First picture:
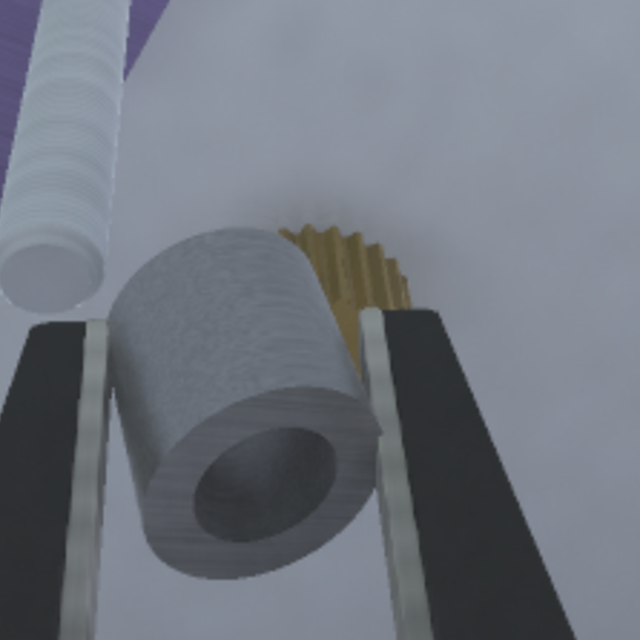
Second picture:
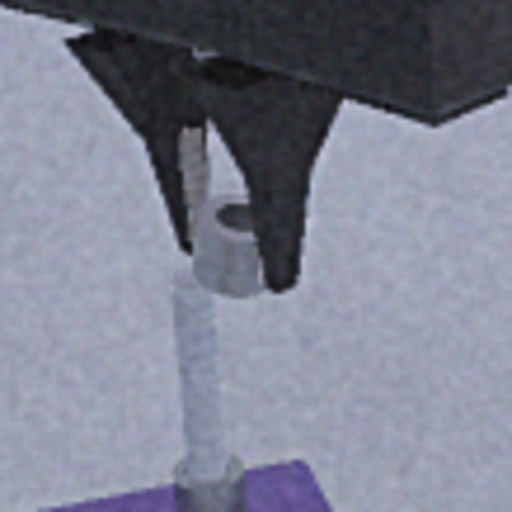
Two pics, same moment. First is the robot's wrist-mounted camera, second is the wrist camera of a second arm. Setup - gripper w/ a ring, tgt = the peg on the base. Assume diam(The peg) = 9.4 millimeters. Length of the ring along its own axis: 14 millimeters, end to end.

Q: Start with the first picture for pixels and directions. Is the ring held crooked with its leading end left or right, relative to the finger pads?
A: Left
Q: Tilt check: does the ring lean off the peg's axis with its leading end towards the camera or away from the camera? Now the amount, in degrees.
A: 2° away
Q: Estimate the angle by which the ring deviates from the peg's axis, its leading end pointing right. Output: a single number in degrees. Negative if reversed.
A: -14
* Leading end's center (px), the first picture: (212, 313)
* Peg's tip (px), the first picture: (45, 279)
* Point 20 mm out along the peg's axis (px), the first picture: (7, 533)
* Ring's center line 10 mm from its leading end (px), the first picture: (249, 431)
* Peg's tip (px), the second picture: (191, 274)
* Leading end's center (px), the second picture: (233, 273)
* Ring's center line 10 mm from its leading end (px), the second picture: (239, 233)
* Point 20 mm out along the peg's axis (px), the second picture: (183, 187)
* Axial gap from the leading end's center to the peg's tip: 4 mm
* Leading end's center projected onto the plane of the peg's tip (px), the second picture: (235, 292)
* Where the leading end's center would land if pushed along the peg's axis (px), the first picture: (211, 268)
